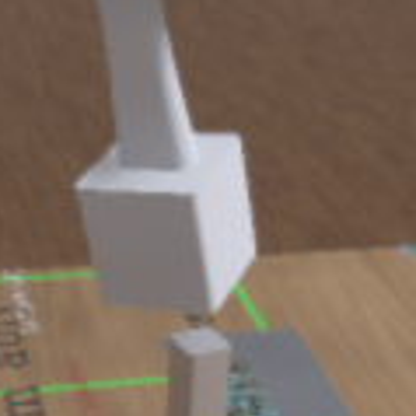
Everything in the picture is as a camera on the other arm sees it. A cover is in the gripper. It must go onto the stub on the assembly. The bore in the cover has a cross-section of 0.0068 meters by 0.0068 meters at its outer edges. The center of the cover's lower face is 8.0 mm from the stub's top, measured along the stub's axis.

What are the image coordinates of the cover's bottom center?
(180, 278)

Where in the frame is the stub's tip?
(199, 340)

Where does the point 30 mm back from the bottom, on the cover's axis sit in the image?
(137, 47)

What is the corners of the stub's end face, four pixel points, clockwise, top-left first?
(167, 335), (207, 325), (232, 346), (191, 356)

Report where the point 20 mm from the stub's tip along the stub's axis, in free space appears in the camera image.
(207, 196)

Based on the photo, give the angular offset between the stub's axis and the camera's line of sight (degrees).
61 degrees

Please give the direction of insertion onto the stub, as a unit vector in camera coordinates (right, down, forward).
[-0.07, 0.81, 0.57]

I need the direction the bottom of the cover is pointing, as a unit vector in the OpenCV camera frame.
[0.13, 0.77, 0.62]

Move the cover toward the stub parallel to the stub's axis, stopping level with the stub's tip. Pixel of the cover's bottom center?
(178, 334)

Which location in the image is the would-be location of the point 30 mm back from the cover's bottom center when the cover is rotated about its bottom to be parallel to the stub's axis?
(190, 40)

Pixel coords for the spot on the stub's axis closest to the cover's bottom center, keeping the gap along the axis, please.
(203, 285)

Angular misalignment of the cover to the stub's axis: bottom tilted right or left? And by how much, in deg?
Right, 12 degrees

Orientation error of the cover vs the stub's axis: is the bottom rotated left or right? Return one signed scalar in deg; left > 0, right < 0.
-12

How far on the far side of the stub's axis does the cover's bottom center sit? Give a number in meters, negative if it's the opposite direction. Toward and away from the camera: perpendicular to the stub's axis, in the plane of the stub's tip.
0.0015

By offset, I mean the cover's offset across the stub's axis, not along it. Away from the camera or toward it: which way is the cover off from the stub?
away

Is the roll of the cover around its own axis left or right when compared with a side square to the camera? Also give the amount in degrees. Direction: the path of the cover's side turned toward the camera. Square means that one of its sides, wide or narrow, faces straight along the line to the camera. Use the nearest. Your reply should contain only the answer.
Left, 28 degrees
